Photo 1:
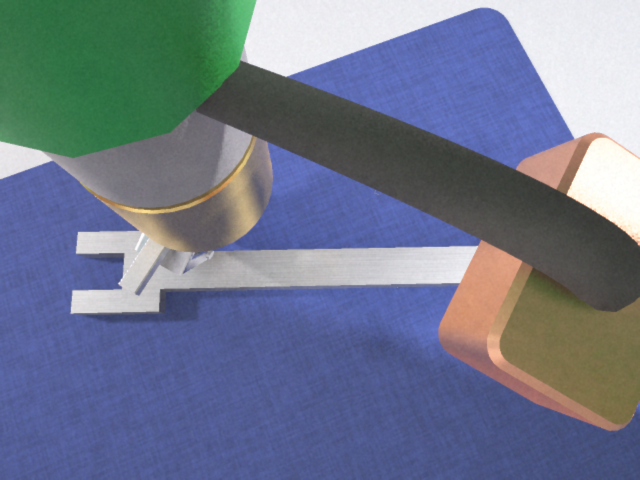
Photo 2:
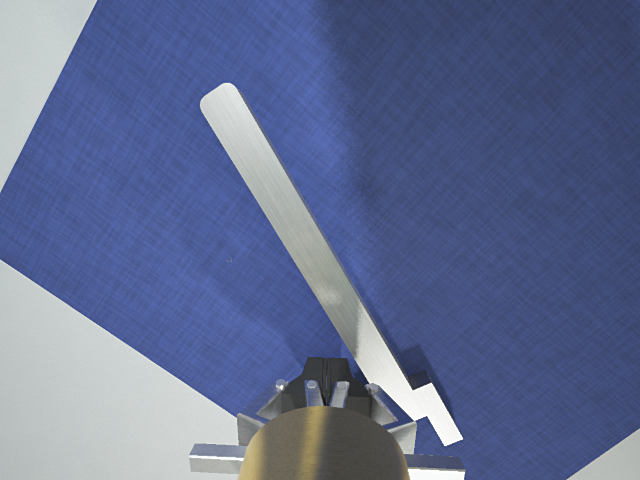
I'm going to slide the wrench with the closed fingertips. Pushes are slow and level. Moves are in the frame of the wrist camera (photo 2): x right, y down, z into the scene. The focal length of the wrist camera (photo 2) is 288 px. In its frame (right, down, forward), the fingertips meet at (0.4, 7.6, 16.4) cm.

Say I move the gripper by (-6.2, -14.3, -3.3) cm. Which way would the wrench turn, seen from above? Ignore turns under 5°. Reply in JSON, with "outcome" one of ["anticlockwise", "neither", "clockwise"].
{"outcome": "neither"}

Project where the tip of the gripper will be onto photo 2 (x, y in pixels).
(191, 91)

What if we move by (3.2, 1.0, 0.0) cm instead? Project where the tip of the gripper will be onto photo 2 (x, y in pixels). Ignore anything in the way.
(383, 390)

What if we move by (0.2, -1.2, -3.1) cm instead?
(332, 376)

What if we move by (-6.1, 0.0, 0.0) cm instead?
(219, 372)

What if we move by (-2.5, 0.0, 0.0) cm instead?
(283, 372)
